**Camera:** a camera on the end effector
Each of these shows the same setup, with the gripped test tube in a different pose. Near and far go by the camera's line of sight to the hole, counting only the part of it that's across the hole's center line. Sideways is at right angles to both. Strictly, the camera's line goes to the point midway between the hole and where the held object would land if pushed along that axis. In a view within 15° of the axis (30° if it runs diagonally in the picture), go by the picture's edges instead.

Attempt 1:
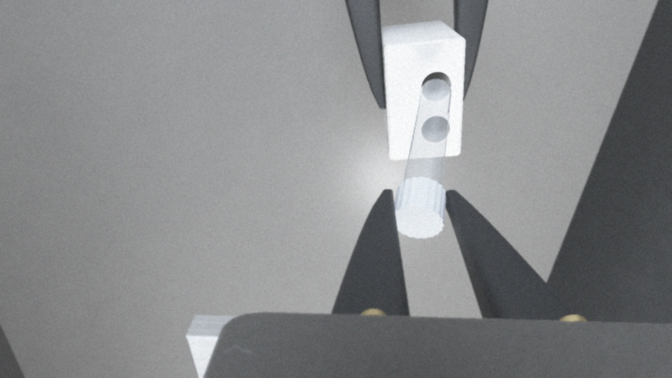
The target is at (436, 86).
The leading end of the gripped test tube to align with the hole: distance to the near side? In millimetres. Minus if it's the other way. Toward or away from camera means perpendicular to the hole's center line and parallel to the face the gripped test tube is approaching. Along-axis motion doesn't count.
-3
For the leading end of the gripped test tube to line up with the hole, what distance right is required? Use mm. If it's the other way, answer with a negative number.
1
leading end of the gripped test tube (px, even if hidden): (436, 91)
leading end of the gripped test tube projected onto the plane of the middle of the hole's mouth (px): (431, 82)
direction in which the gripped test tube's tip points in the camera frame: [0.24, -0.73, 0.64]

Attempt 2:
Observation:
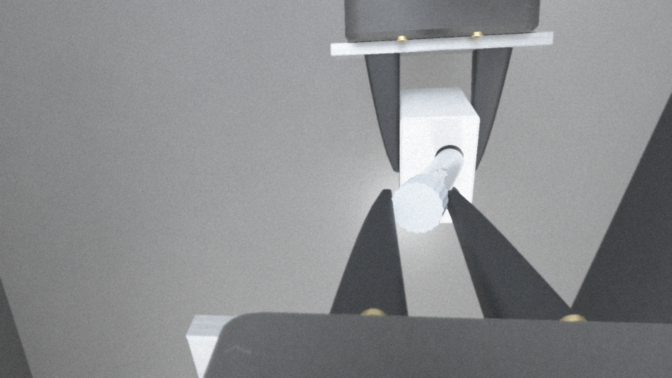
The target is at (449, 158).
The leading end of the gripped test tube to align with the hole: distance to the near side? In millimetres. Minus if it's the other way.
0
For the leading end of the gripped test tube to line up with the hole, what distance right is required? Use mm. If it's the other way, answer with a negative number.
0
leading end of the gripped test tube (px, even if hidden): (449, 162)
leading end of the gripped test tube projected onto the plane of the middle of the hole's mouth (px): (448, 158)
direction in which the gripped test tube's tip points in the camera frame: [0.39, -0.26, 0.88]

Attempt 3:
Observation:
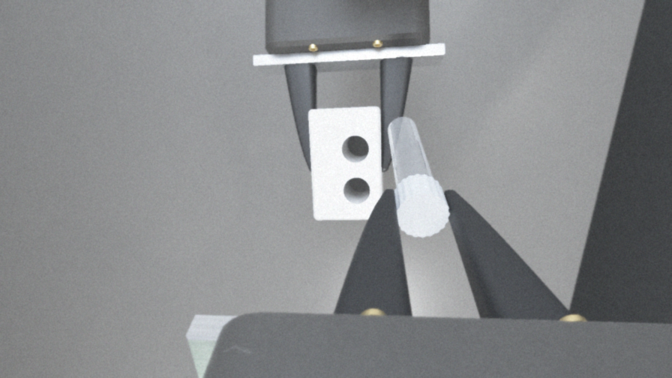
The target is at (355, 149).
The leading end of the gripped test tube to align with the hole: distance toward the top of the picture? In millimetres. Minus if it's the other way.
-10
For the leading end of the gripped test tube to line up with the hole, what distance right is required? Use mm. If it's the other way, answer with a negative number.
-22
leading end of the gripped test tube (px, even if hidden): (401, 129)
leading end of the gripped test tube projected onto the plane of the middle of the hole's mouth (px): (401, 128)
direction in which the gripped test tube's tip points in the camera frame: [0.05, -0.50, 0.86]

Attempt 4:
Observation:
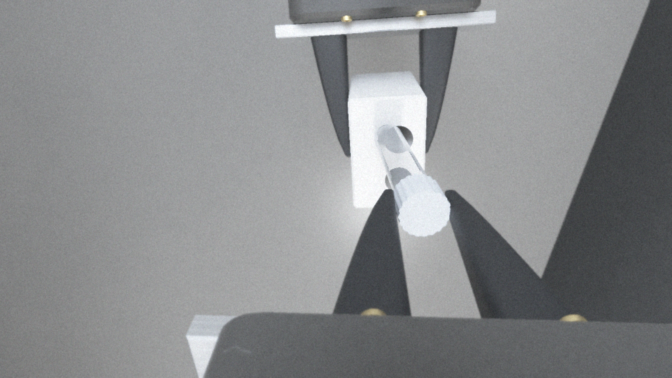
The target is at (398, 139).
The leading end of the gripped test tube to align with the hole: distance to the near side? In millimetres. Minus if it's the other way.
-3
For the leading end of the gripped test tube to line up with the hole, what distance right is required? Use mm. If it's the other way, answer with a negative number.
5
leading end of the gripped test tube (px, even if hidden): (387, 137)
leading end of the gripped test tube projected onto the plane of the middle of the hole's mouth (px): (387, 136)
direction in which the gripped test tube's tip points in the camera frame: [-0.05, -0.45, 0.89]

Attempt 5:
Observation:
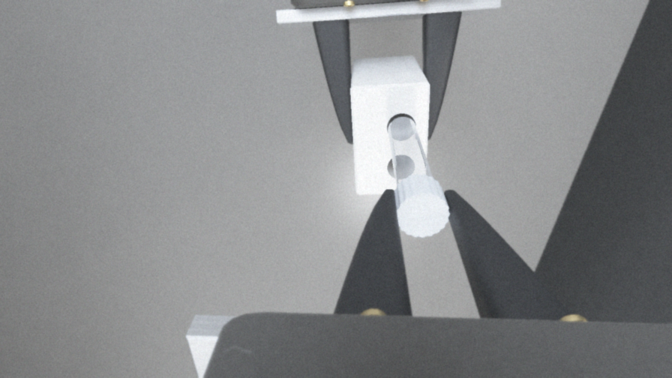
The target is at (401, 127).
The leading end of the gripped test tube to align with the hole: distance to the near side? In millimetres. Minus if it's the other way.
0
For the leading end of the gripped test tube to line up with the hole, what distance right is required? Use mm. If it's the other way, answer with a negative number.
0
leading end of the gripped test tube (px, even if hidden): (401, 129)
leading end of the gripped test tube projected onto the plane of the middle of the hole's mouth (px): (401, 127)
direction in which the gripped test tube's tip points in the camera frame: [0.05, -0.50, 0.86]

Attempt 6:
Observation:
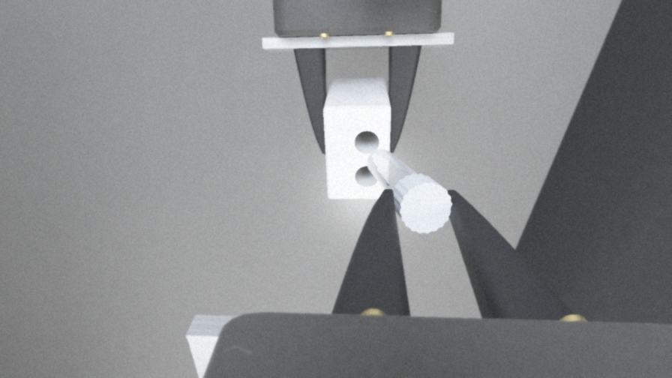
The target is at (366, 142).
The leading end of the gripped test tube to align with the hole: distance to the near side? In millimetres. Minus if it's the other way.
-2
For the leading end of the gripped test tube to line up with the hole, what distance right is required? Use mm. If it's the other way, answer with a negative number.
-6
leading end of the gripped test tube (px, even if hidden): (380, 161)
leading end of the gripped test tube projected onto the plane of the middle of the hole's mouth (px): (377, 137)
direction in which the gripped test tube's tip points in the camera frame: [-0.09, -0.27, 0.96]

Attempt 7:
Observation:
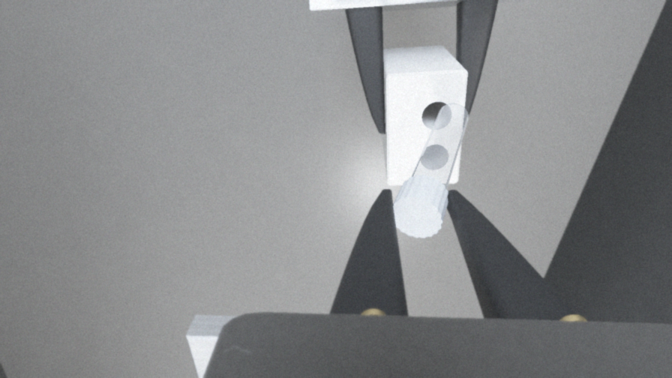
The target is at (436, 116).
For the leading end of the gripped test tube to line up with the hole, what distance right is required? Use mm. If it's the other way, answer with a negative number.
-6
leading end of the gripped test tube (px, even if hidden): (453, 116)
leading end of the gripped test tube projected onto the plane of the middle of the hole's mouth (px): (450, 110)
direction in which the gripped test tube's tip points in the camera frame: [0.37, -0.58, 0.73]

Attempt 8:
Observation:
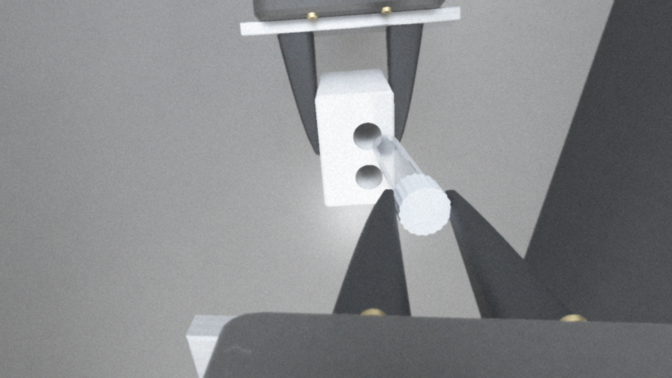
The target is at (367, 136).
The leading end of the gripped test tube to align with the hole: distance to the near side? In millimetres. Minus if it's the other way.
7
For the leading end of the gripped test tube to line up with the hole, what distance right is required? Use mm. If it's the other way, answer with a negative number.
-7
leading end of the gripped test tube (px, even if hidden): (385, 147)
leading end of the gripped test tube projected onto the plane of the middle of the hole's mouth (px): (385, 146)
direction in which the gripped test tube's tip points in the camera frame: [-0.06, -0.38, 0.92]
